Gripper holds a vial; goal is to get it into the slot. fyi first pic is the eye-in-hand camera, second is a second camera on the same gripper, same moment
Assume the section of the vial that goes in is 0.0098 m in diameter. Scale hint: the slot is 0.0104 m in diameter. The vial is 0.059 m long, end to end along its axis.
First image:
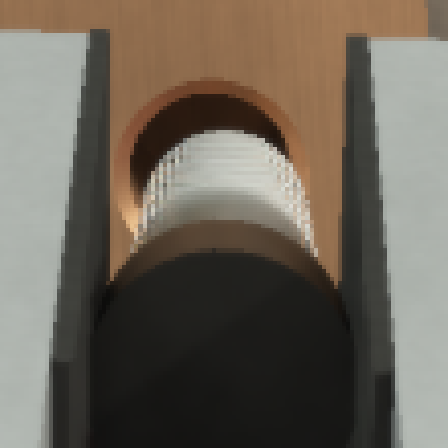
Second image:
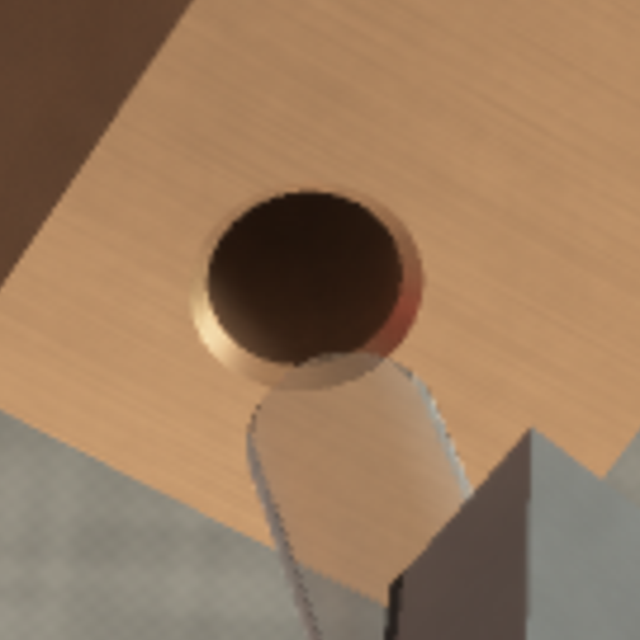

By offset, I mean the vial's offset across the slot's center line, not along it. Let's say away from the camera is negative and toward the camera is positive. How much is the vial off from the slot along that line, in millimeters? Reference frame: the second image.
-0.9 mm
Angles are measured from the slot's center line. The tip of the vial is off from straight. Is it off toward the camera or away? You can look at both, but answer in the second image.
toward
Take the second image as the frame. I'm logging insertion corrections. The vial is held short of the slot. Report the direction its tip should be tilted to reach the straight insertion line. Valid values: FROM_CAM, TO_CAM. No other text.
FROM_CAM
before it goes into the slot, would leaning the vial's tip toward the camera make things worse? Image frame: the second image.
yes
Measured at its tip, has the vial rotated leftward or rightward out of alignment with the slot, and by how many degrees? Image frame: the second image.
Leftward, 4°
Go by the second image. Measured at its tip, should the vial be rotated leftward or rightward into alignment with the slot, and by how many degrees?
Rightward, 4°
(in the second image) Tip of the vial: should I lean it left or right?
Right.
